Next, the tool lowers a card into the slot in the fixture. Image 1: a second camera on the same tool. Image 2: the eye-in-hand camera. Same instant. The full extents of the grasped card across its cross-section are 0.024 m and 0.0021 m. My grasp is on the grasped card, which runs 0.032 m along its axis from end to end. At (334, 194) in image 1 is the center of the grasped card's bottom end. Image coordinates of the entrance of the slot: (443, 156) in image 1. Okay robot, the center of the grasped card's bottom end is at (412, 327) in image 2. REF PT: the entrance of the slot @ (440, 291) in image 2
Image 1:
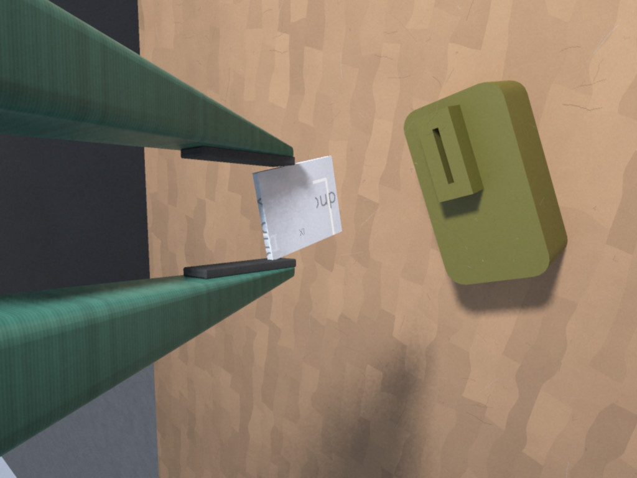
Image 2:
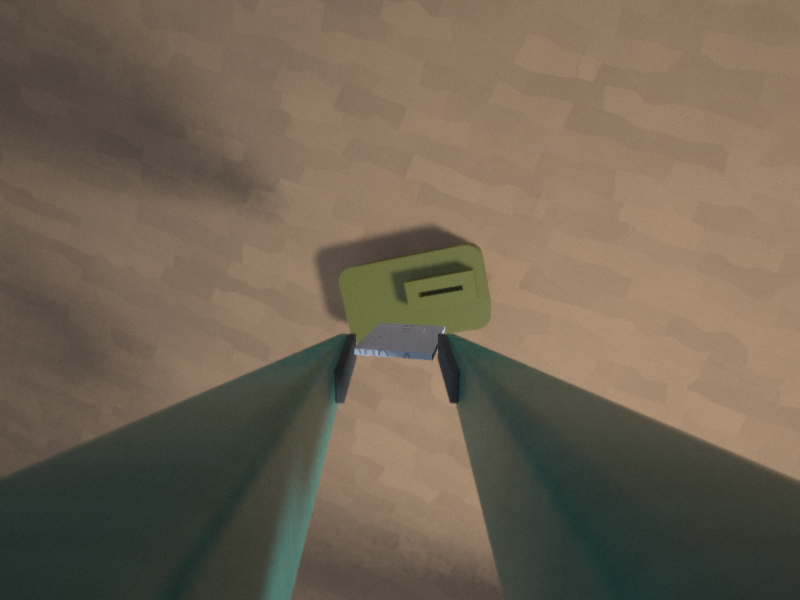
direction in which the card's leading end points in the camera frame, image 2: [0.22, -0.19, 0.96]
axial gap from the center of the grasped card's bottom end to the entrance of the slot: 78.7 mm

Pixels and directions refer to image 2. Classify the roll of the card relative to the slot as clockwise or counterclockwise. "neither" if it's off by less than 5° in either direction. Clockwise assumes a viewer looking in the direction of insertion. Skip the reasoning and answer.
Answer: clockwise

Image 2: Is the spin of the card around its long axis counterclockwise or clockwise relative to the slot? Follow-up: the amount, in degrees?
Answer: clockwise, 12°
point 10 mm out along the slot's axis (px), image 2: (438, 294)

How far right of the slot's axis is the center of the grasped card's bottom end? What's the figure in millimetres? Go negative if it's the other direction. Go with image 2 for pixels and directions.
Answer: -1.0

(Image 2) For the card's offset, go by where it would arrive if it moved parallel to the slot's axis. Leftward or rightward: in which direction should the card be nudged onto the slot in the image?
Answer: Rightward
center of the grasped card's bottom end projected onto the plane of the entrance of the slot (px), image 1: (443, 158)
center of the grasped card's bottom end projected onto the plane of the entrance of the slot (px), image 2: (438, 291)
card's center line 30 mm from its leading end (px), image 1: (267, 216)
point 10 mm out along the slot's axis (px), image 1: (432, 159)
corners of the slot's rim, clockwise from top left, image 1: (432, 129), (438, 127), (454, 182), (448, 184)

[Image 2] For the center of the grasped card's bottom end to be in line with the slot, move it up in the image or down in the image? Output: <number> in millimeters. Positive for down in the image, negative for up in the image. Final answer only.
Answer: -0.3
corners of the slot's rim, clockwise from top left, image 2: (418, 292), (462, 284), (463, 290), (419, 297)
